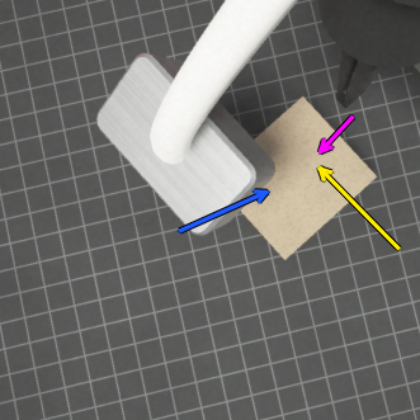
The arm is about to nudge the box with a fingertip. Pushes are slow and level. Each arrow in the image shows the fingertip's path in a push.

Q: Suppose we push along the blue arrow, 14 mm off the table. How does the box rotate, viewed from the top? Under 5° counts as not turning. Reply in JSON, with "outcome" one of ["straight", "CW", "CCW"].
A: {"outcome": "straight"}
